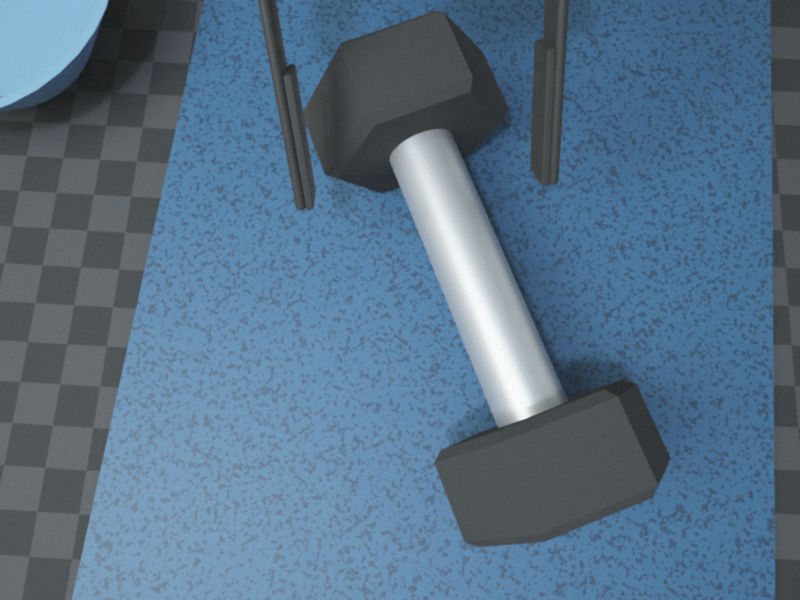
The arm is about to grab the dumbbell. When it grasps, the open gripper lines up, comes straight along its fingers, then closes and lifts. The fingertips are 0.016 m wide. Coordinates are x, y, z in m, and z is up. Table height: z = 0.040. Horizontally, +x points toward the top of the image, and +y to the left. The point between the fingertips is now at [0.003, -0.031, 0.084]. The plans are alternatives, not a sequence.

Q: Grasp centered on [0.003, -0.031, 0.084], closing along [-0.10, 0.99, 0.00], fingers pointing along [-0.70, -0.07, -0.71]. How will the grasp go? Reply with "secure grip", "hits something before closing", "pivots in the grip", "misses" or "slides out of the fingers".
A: slides out of the fingers

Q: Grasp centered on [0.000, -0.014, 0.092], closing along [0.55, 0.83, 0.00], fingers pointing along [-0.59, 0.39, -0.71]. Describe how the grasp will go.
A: A finger catches its edge, and pushes it aside.
